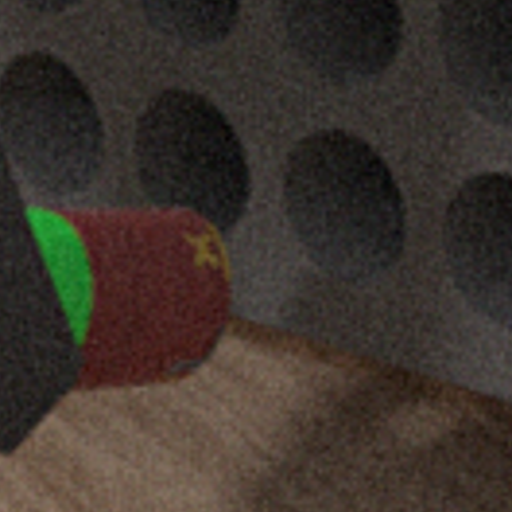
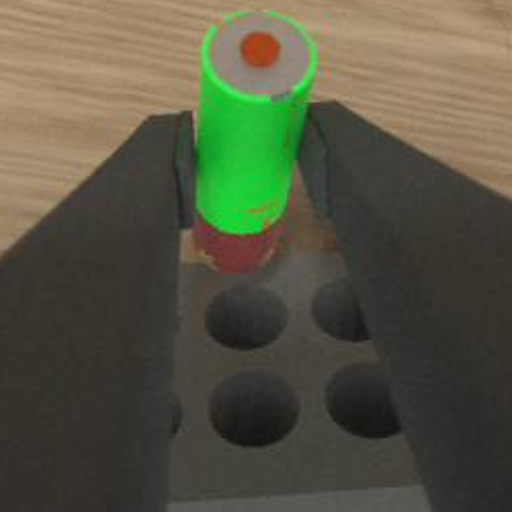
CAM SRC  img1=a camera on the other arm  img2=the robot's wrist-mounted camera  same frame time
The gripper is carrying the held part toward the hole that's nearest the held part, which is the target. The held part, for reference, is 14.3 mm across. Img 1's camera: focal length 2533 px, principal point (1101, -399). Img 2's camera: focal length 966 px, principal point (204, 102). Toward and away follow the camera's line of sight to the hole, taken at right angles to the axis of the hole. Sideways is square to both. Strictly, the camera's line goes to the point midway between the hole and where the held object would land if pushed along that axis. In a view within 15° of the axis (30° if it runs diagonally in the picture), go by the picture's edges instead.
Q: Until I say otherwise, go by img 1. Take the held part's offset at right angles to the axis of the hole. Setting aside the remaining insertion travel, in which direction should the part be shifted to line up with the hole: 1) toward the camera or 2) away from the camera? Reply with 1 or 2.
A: 2
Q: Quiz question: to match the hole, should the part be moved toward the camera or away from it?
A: Away from it
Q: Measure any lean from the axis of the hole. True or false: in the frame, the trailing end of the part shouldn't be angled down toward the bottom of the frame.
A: False
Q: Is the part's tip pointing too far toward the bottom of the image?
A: Yes
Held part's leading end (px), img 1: (175, 295)
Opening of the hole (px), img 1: (344, 206)
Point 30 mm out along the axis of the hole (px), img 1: (84, 340)
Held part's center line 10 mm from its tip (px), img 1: (76, 299)
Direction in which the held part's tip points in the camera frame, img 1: [0.50, 0.19, 0.85]
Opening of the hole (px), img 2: (245, 316)
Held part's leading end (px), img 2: (234, 234)
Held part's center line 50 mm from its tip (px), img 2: (259, 52)
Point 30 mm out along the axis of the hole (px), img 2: (236, 192)
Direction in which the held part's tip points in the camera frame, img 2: [-0.04, 0.56, 0.83]
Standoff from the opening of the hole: 21 mm
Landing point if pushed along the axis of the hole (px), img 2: (240, 319)
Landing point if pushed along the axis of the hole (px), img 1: (351, 204)
